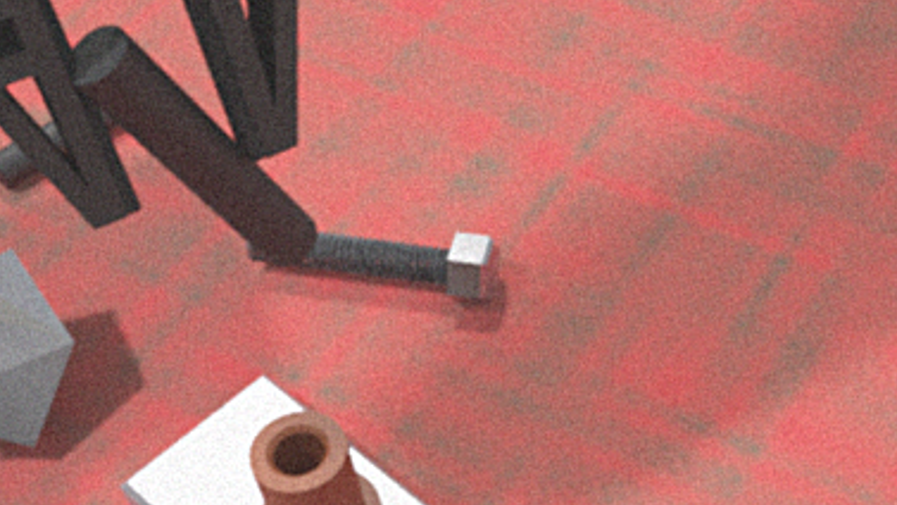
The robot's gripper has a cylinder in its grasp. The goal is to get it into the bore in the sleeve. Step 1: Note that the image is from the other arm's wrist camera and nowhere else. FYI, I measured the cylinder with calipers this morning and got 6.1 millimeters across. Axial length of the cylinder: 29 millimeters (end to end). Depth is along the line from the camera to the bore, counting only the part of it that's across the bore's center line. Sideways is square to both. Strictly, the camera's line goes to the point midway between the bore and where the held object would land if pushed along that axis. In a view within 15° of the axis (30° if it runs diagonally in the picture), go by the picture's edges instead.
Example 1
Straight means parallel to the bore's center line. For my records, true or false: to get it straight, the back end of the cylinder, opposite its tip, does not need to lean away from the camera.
False

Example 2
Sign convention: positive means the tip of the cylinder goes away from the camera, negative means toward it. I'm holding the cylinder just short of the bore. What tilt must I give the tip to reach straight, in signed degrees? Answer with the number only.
-2

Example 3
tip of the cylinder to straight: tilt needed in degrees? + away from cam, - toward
-2°

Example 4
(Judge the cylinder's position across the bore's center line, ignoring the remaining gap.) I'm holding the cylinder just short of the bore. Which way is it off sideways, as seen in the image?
Right.

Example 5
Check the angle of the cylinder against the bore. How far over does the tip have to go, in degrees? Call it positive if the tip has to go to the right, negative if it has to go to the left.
-22°

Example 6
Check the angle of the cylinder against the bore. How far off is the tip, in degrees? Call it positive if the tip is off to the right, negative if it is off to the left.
+22°

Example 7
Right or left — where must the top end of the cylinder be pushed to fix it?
It must be pushed to the right.
